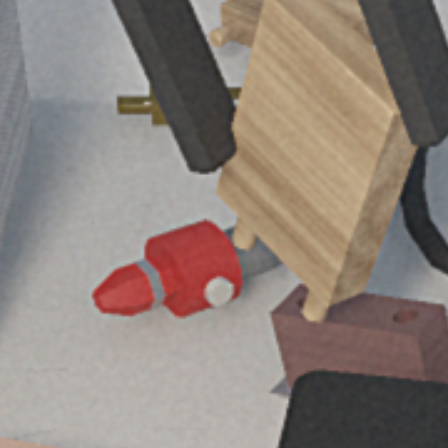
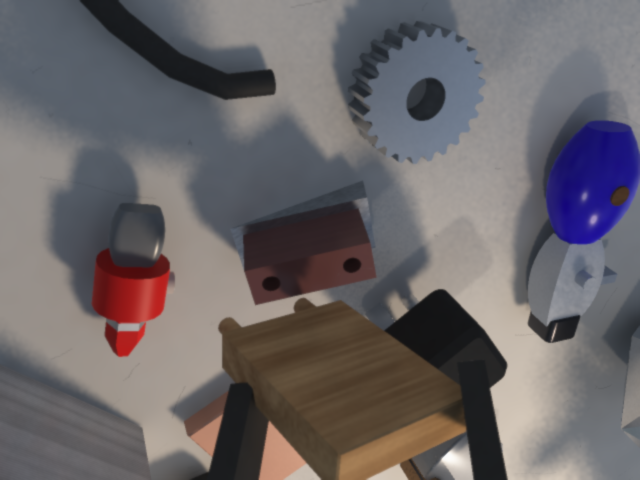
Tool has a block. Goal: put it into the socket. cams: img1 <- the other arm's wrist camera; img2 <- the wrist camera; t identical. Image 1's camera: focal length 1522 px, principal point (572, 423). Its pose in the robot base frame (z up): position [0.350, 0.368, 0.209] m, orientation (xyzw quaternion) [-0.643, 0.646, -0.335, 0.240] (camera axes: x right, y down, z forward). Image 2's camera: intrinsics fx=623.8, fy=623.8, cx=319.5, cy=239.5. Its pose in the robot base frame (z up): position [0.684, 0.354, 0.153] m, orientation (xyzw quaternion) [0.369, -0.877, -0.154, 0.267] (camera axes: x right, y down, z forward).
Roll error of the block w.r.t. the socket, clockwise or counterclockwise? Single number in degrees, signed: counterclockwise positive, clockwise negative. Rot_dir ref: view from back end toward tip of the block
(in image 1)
-17.9
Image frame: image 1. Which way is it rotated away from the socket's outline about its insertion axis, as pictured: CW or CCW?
CW
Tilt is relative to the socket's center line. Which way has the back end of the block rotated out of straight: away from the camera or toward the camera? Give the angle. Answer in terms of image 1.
Toward the camera, 17.2°
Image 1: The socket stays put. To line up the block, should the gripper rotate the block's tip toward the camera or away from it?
Rotate the tip 17.2° toward the camera.
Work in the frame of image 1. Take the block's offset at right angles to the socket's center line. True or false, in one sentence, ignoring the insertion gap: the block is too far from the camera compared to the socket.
True, it is too far from the camera.
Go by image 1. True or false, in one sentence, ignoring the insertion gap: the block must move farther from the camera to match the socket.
False, it must not move farther from the camera.
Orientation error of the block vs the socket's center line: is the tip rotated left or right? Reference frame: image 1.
left
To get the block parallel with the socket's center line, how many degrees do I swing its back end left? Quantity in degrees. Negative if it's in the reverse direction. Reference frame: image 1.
+22.7
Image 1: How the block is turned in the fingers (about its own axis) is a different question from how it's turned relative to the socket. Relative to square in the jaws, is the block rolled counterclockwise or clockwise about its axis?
clockwise
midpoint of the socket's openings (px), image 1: (356, 308)
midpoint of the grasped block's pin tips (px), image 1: (278, 279)
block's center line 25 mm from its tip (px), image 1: (308, 181)
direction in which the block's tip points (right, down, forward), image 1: [-0.35, 0.65, 0.68]
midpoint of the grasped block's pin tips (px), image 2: (264, 314)
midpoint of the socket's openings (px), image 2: (311, 274)
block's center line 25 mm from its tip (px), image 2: (319, 363)
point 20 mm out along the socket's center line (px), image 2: (321, 324)
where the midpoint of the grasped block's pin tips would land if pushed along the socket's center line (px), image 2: (262, 297)
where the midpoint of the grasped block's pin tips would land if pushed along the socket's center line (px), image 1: (285, 309)
